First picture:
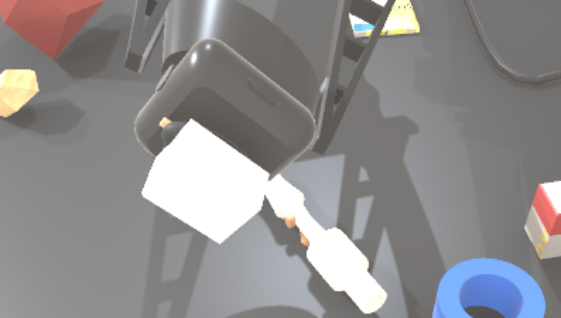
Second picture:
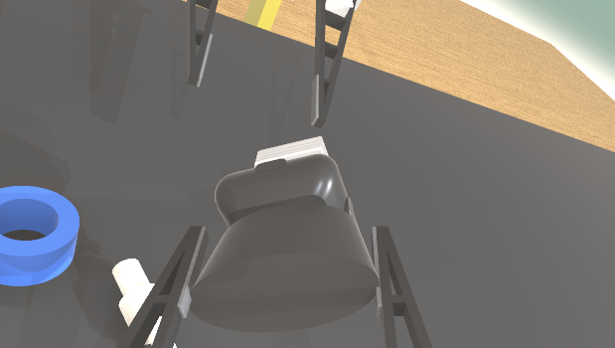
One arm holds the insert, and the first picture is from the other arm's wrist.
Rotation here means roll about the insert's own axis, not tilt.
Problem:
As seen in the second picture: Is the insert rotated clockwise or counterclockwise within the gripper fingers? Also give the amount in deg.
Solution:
Counterclockwise, 15°

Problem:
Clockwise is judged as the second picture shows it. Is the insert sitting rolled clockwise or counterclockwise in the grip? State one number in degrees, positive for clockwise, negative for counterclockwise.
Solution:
-15

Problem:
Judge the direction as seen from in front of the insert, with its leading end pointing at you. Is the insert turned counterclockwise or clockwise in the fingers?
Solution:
Clockwise
